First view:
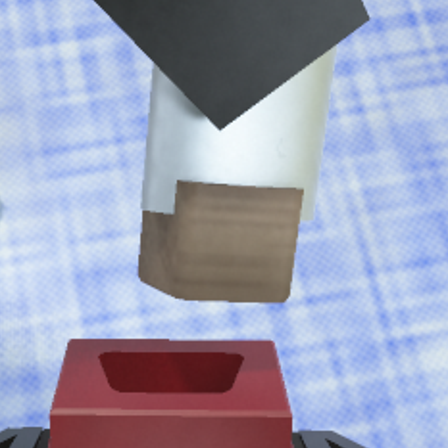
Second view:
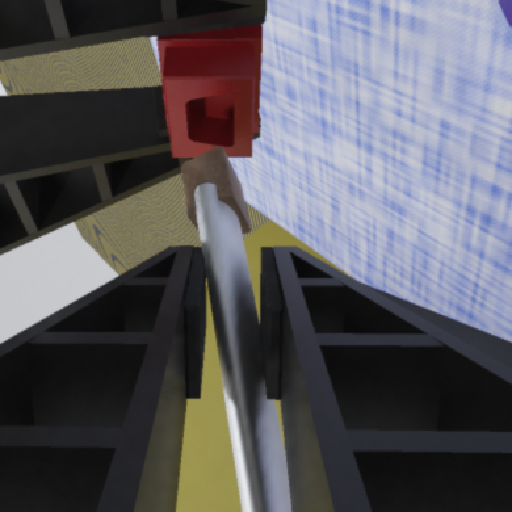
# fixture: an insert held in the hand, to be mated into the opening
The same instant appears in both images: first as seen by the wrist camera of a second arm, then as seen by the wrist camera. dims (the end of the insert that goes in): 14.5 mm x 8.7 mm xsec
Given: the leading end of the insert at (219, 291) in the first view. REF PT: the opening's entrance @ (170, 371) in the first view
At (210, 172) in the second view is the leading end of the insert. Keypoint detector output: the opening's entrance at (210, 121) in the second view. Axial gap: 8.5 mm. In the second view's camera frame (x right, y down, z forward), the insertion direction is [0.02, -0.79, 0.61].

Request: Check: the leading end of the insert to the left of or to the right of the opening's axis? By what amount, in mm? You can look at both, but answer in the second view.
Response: 0.2 mm right
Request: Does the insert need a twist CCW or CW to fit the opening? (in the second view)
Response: It needs a 15° twist CW.
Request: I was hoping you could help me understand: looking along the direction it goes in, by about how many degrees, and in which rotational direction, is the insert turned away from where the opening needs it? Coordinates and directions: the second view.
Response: 15° counterclockwise
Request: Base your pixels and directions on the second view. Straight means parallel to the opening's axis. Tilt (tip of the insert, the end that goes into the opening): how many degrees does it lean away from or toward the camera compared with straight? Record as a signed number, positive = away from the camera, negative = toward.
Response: -5°
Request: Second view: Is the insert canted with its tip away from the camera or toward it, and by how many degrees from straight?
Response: Tip toward the camera, 5°
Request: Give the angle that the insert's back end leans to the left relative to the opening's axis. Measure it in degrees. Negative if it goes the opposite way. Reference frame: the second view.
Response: -10
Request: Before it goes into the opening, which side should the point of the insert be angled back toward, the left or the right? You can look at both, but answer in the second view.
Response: It should be angled back toward the right.
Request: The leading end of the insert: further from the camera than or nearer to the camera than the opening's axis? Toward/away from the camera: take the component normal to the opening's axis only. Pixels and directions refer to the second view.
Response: Further
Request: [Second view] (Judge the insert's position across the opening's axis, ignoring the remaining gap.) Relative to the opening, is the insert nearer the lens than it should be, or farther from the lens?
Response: Farther
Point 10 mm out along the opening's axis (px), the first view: (171, 276)
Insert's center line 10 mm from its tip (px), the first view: (231, 185)
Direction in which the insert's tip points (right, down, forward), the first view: [-0.09, 0.96, 0.26]
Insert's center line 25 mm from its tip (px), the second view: (232, 298)
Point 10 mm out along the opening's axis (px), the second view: (209, 163)
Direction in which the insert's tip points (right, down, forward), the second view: [-0.15, -0.83, 0.54]
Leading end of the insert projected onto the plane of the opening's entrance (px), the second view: (211, 137)
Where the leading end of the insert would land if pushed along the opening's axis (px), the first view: (217, 372)
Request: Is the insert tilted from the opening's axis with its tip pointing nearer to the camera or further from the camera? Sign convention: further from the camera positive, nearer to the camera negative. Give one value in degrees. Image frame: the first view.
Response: -10
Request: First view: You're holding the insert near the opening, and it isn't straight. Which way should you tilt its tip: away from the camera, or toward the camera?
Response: away
